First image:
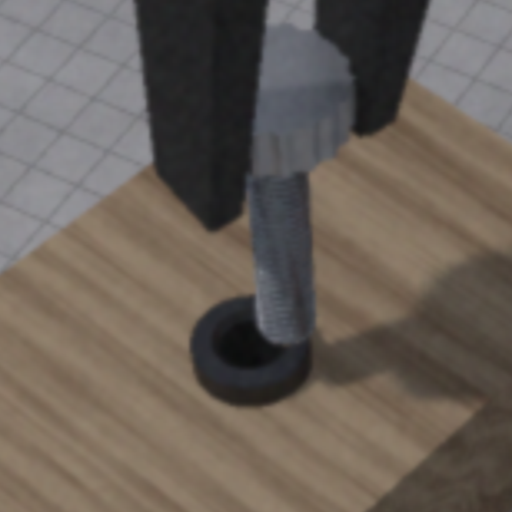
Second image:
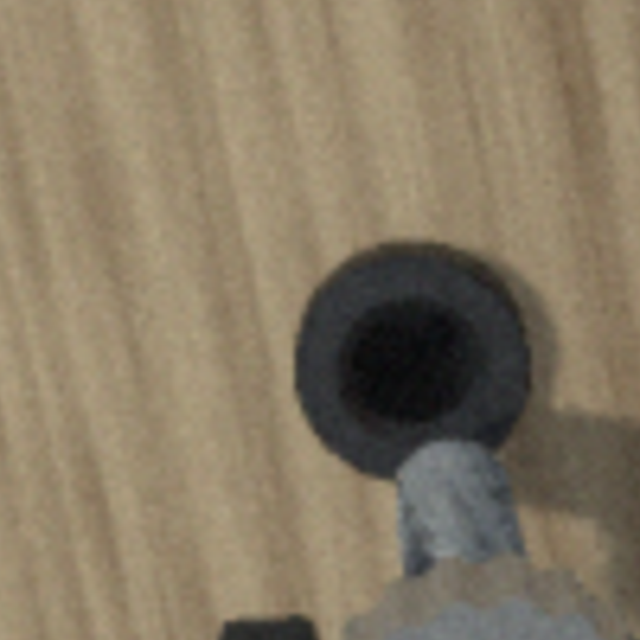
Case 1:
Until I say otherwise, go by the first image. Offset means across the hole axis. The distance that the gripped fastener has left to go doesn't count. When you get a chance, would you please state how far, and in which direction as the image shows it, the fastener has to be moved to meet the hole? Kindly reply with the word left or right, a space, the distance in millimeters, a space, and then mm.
left 5.3 mm

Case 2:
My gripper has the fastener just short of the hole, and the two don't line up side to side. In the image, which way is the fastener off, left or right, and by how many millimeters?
Right, 5.3 mm

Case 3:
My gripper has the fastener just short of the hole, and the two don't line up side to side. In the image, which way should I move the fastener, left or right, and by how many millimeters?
Left, 5.3 mm

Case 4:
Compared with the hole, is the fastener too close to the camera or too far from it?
Too close

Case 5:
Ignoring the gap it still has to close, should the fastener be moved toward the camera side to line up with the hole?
No
